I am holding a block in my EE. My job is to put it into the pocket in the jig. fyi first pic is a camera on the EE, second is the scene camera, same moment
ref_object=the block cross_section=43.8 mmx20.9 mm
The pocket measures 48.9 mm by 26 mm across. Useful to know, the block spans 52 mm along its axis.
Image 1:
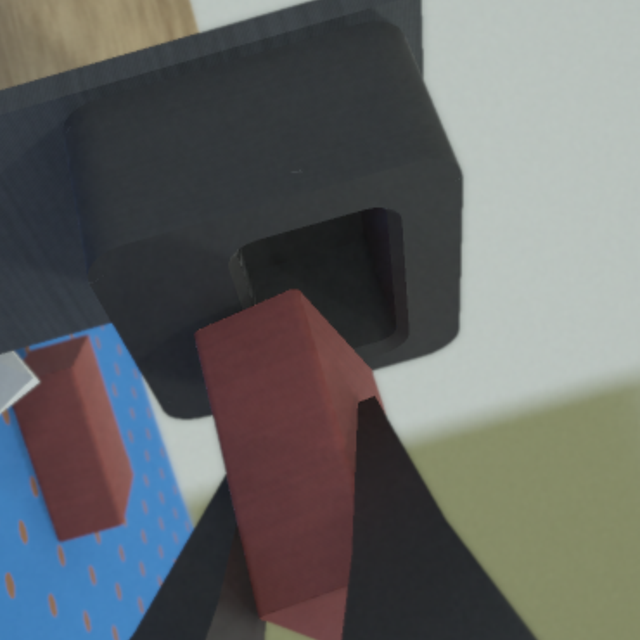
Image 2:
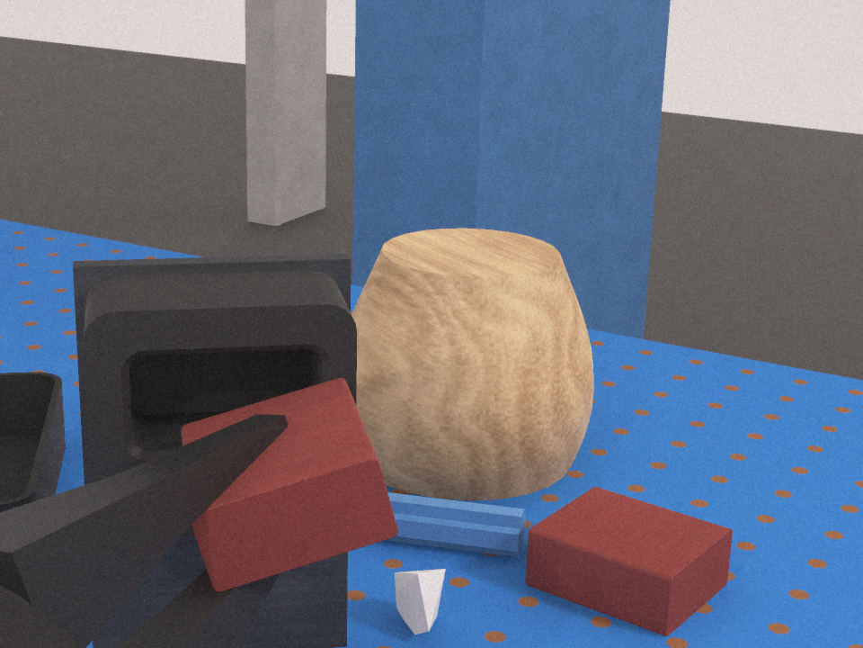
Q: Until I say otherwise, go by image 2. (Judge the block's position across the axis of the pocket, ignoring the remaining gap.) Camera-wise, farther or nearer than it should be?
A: Farther

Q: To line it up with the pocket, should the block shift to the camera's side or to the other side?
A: the camera's side

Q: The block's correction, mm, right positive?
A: -9 mm

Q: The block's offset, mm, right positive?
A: 9 mm

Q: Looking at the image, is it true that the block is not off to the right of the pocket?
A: No

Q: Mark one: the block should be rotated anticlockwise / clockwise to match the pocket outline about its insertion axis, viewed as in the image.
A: clockwise

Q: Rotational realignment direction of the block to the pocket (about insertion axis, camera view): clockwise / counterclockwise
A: clockwise

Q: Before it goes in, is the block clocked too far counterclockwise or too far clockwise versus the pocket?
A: counterclockwise
